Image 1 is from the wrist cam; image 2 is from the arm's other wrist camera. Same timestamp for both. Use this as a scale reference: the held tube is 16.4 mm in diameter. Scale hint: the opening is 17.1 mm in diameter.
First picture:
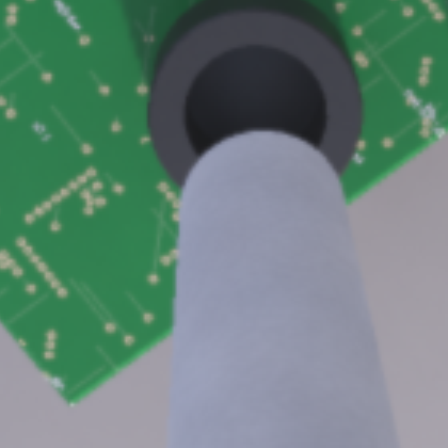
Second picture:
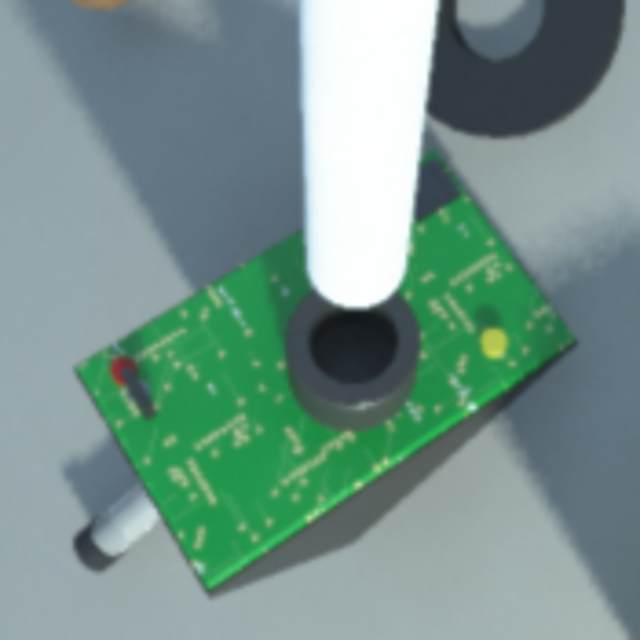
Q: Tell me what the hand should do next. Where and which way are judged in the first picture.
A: It's lined up and straight, so slide it straight in.
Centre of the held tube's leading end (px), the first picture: (262, 211)
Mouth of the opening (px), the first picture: (255, 115)
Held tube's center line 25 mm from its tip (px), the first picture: (269, 289)
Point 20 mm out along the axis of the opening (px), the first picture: (258, 156)
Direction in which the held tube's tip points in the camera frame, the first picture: [-0.08, -0.21, 0.97]
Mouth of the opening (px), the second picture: (353, 340)
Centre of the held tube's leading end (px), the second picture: (356, 258)
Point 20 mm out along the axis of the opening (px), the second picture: (354, 304)
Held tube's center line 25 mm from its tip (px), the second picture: (359, 199)
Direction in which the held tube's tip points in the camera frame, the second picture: [-0.06, 0.49, 0.87]
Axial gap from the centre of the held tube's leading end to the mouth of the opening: 42.1 mm
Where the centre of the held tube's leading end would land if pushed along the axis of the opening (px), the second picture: (353, 340)
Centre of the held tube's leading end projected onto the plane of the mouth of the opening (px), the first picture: (255, 115)
